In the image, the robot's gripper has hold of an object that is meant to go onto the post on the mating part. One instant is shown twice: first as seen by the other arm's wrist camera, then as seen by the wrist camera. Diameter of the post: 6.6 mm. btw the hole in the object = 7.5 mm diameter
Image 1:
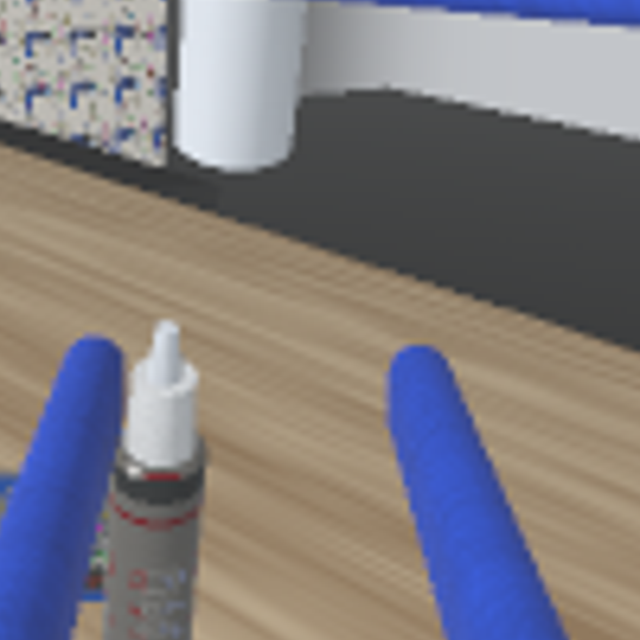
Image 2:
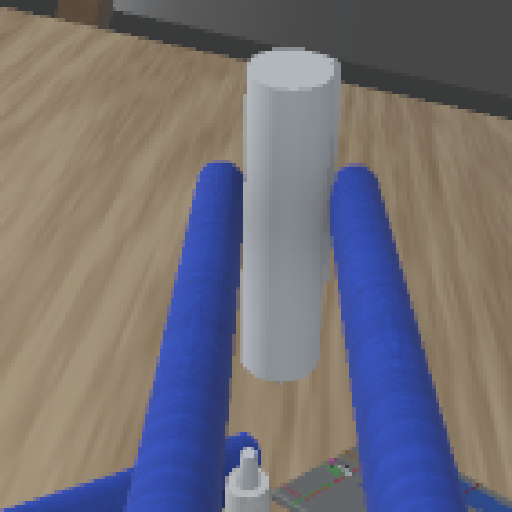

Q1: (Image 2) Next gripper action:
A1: Shift the object 3.7 mm left and 2.6 mm to the far side. Then push it straight on.
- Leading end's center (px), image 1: [232, 143]
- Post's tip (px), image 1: [167, 327]
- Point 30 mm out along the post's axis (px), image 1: [188, 23]
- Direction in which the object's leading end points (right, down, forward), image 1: [-0.08, 0.86, 0.50]
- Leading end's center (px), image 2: [279, 357]
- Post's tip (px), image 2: [248, 452]
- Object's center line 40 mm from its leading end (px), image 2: [290, 81]
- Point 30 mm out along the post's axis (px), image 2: [253, 273]
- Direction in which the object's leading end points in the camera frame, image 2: [-0.03, 0.89, 0.45]
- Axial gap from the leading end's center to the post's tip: 19.0 mm
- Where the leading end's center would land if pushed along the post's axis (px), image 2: [275, 467]
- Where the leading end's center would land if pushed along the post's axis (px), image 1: [217, 327]
